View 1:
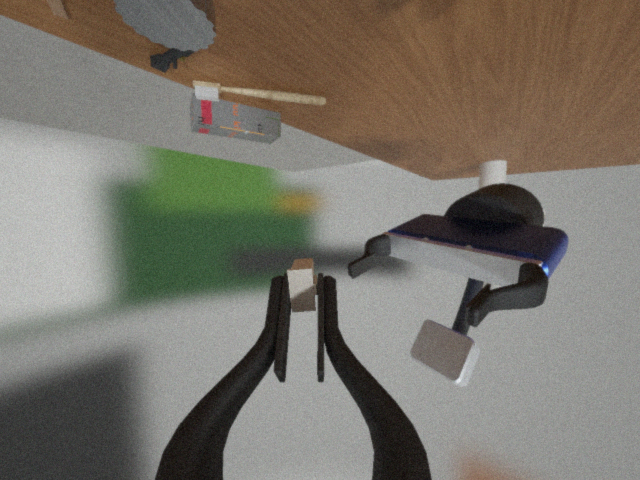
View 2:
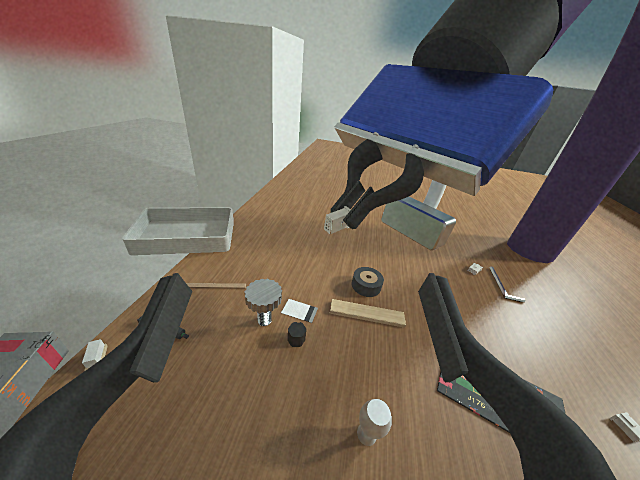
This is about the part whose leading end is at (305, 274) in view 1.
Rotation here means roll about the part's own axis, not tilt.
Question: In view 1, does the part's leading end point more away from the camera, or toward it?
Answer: away
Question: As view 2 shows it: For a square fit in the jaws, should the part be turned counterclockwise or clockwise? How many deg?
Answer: 5° counterclockwise
